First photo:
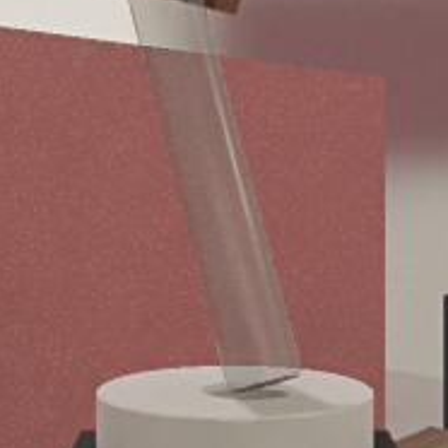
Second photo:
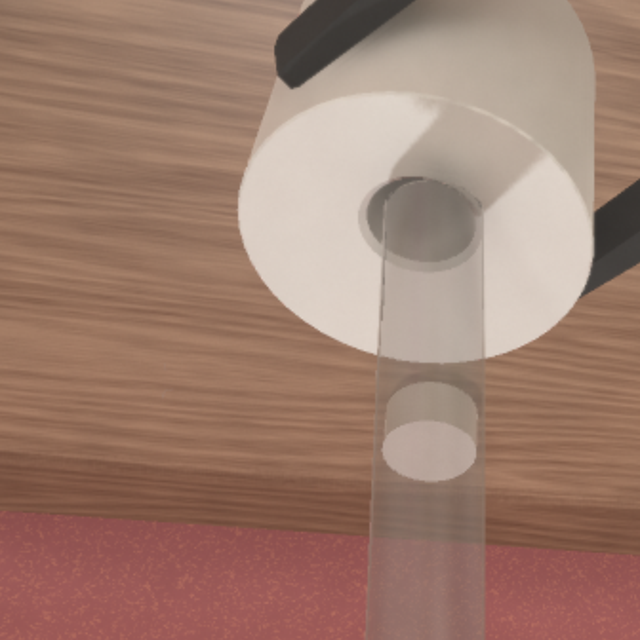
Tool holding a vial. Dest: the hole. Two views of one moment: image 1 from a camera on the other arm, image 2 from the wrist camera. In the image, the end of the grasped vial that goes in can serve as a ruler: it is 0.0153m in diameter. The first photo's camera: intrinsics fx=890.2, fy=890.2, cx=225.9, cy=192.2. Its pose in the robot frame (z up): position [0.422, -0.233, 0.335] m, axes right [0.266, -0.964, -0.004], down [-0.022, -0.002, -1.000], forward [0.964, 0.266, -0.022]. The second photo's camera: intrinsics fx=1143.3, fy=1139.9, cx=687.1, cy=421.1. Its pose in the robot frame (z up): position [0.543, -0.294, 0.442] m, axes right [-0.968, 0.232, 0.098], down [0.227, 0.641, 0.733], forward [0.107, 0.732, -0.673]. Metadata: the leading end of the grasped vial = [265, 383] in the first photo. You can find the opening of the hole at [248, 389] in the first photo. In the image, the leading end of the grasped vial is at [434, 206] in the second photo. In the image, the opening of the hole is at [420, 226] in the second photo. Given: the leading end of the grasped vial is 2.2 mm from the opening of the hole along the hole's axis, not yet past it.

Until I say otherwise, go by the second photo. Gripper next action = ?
Tilt the vial's tail end 6.2 degrees left and 14.6 degrees closer to the camera, pivoting on its tip. Move the vial 1.6 mm left and 6.3 mm farther from the camera. Then guide it straight in.
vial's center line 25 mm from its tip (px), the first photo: [233, 261]
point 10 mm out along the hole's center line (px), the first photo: [248, 340]
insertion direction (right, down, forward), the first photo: [0.00, 1.00, -0.03]
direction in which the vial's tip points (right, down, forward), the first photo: [0.25, 0.96, -0.13]
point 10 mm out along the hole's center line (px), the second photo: [413, 267]
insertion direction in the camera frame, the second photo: [-0.05, -0.75, 0.66]
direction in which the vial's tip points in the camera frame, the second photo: [-0.08, -0.90, 0.43]
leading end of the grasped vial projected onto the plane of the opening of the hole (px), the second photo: [435, 198]
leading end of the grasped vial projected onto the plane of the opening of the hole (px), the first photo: [265, 395]
